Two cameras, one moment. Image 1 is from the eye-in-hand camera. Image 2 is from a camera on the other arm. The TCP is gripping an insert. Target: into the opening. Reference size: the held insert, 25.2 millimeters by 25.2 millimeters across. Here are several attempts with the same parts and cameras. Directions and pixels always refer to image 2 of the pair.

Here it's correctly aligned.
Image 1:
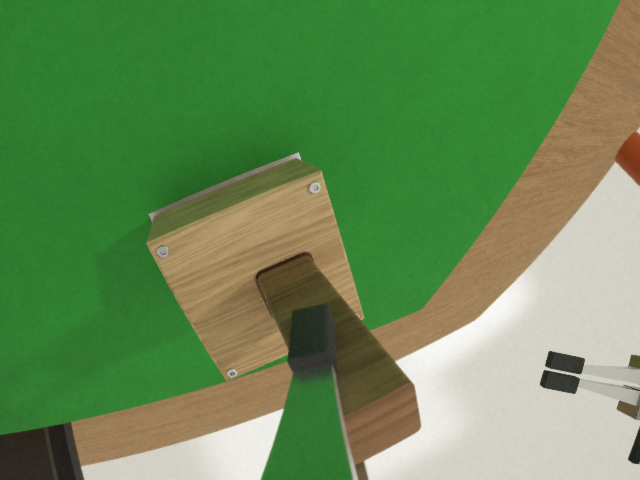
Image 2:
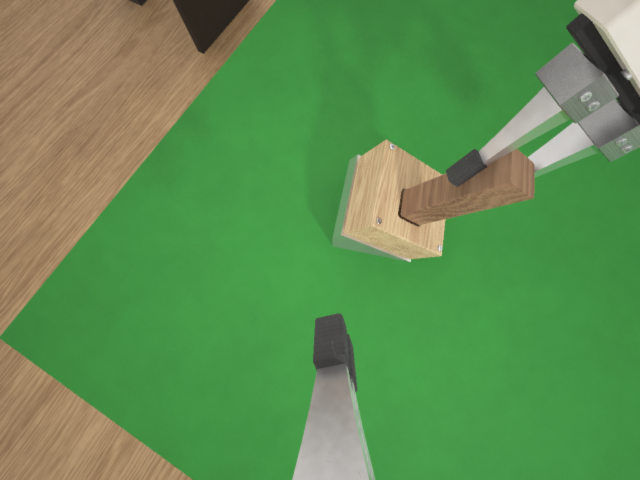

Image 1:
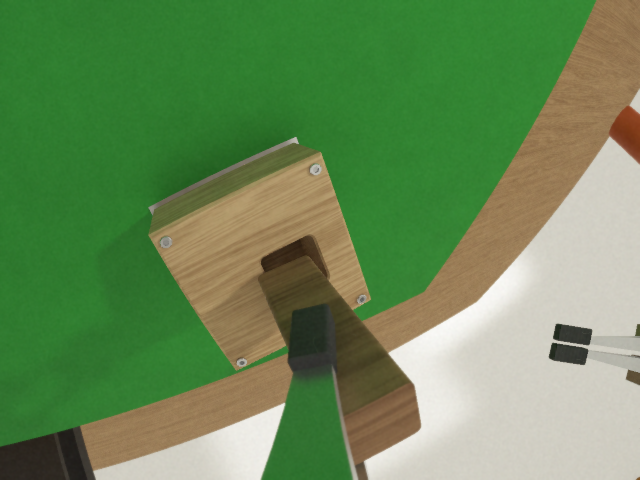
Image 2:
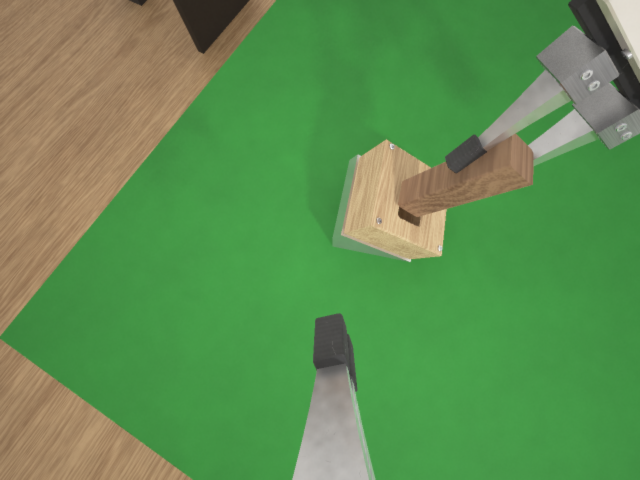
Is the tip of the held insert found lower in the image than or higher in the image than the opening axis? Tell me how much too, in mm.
7.5 mm higher

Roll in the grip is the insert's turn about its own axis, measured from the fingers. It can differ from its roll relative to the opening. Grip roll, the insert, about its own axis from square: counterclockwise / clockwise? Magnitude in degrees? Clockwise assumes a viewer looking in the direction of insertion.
0 deg
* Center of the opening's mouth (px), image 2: (411, 207)
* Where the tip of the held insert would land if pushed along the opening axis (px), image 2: (407, 199)
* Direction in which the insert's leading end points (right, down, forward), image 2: [-0.52, 0.14, 0.84]
